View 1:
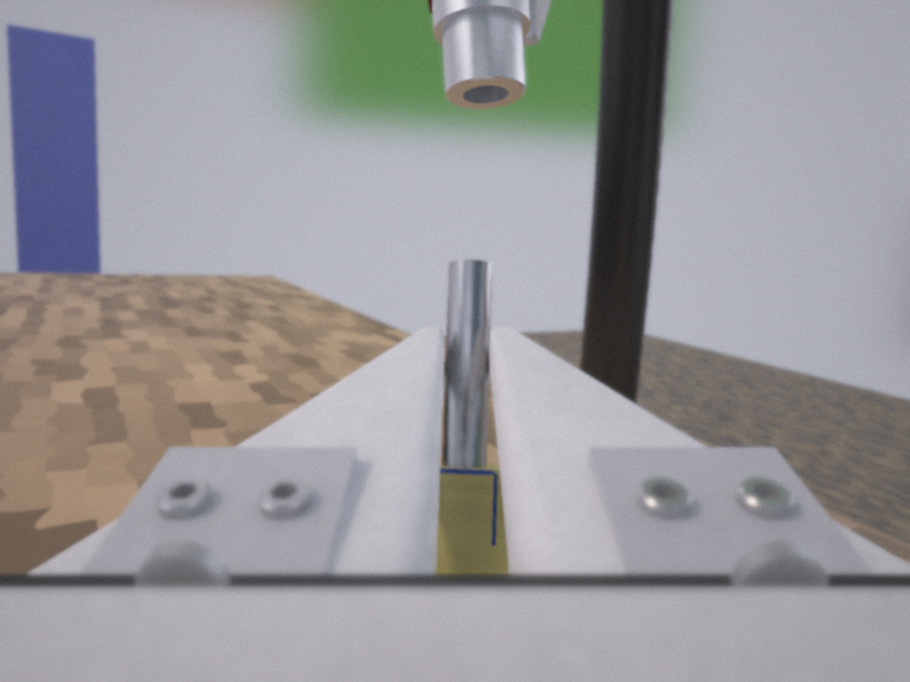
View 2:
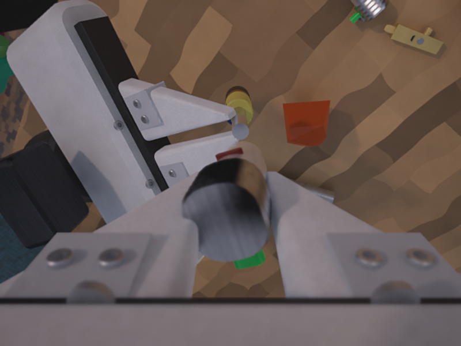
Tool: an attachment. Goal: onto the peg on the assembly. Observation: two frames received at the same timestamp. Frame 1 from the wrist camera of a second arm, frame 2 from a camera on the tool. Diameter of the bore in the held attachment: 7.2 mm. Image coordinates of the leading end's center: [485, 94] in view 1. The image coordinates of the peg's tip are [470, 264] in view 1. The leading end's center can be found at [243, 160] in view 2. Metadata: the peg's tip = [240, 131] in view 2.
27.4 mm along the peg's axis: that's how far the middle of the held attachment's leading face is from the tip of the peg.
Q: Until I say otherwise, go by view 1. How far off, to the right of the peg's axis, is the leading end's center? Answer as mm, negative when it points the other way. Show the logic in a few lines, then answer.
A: Leading end at [485, 94], peg at [470, 264]
Gap along the axis ≈ 27.4 mm
Pushed straight on, it lands at [480, 264]
Its miss has a component of 9.3 px to the right
Scale that way ≈ 6.61 px/mm
Offset = 9.3 / 6.61 = 1.4 mm
Final answer: 1.4

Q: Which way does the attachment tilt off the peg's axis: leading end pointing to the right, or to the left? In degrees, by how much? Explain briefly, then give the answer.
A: Leading end at [485, 94]
10 mm back along its center line: [482, 32]
If it were straight, that would be at [487, 35]
The difference has a component of 5.6 px to the left
At about 6.31 px/mm, that's 5.6 / 6.31 = 0.9 mm
Its tail end leans asin(0.9 / 10) = 5° that way, so its leading end points to the right
Final answer: 5° right

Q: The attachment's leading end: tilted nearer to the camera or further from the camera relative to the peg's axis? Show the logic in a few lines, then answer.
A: Leading end at [485, 94]
10 mm back along its center line: [482, 32]
If it were straight, that would be at [487, 35]
The difference has a component of 4.0 px nearer to the camera
At about 3.69 px/mm, that's 4.0 / 3.69 = 1.1 mm
Its tail end leans asin(1.1 / 10) = 6° that way, so its leading end points further from the camera
Final answer: Further

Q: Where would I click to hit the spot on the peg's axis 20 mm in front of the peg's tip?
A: [475, 139]

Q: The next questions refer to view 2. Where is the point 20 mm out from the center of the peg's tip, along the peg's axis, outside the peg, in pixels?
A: [241, 148]

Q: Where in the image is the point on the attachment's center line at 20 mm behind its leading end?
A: [236, 184]

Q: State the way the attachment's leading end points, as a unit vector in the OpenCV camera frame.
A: [0.13, -0.34, 0.93]

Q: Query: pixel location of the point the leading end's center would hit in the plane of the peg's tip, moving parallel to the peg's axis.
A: [241, 134]

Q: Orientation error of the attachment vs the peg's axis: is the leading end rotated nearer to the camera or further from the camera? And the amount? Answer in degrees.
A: 3° further

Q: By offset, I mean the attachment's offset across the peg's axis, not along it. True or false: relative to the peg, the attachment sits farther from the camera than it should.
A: True

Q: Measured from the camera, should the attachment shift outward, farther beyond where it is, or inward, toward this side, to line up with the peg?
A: Inward
